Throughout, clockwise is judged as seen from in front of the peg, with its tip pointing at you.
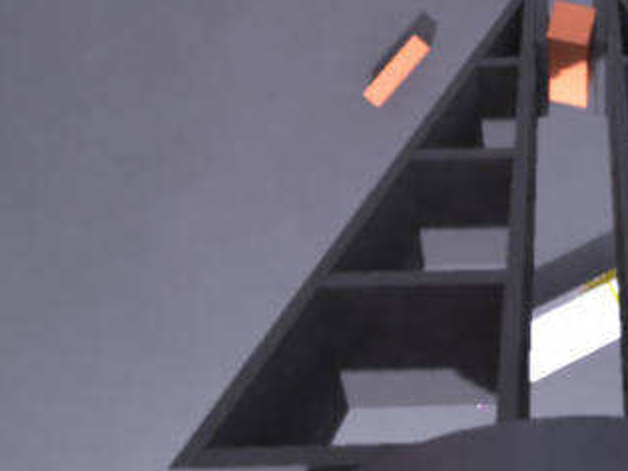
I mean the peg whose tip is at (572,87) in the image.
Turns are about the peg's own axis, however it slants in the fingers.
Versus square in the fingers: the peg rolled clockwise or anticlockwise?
Anticlockwise

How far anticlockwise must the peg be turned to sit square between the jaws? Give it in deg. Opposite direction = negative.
-14

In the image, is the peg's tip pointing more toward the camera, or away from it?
Away
